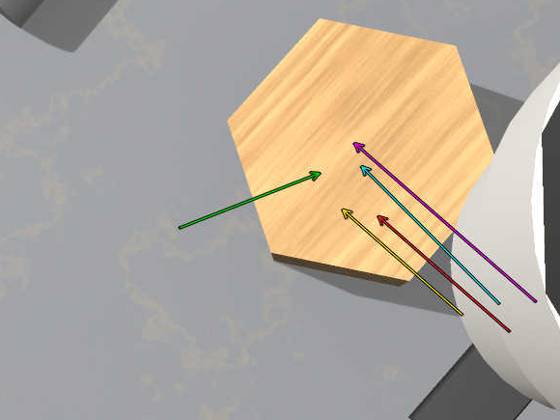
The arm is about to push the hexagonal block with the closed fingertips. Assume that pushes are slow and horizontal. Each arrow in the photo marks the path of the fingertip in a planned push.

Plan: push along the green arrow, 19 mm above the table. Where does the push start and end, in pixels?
From (180, 227) to (319, 173)

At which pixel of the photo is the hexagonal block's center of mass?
(361, 157)

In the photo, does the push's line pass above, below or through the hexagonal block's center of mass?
Through it

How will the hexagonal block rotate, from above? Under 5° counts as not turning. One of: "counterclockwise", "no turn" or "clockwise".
no turn
